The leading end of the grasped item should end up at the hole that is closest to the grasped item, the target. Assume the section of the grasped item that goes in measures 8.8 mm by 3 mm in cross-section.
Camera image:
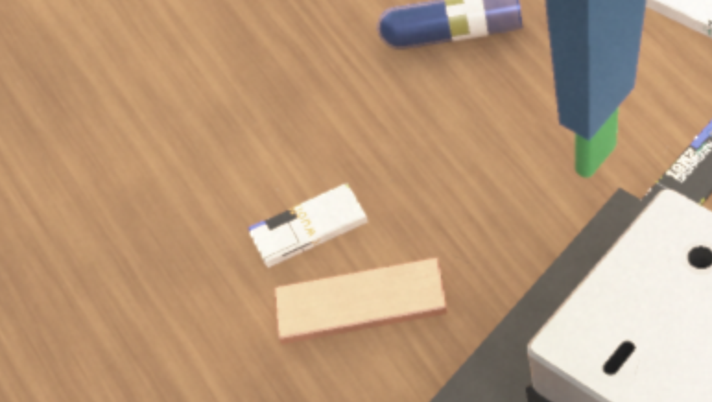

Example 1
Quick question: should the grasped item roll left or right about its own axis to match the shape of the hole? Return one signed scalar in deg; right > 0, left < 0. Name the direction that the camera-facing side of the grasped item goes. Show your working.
Across its bottom, its midline runs from (588, 153) to (603, 161)
Matched to the hole, that would run from (588, 153) to (603, 162)
So it's rolled about 2° right
Answer: -2
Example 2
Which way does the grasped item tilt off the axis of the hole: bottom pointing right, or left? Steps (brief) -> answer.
Bottom at (595, 157)
20 mm back along its center line: (598, 58)
If it were straight, that would be at (593, 55)
The difference has a component of 4.7 px right
At about 7.53 px/mm, that's 4.7 / 7.53 = 0.6 mm
Its upper end leans asin(0.6 / 20) = 2° that way, so its bottom points left
Answer: left
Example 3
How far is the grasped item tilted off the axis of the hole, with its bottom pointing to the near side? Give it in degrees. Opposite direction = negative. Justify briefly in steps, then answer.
Bottom at (595, 157)
20 mm back along its center line: (598, 58)
If it were straight, that would be at (593, 55)
The difference has a component of 2.5 px to the near side
At about 5.68 px/mm, that's 2.5 / 5.68 = 0.4 mm
Its upper end leans asin(0.4 / 20) = 1° that way, so its bottom points to the far side
Answer: -1
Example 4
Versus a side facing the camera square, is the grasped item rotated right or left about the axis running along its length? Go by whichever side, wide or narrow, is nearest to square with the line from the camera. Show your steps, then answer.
Across its bottom, its midline runs from (588, 153) to (603, 161)
Square to the camera, that would run from (586, 157) to (605, 157)
So it's rolled about 33° left
Answer: left
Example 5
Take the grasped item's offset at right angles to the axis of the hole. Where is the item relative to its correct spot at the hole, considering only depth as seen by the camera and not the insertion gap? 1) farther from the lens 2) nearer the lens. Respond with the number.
1
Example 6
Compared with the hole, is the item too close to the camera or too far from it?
Too far
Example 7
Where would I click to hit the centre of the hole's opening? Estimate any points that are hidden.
(619, 357)
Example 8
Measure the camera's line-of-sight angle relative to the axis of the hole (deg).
29 degrees
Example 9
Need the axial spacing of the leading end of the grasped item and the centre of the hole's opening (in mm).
57.6 mm
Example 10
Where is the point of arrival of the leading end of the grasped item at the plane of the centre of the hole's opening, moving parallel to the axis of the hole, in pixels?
(600, 346)
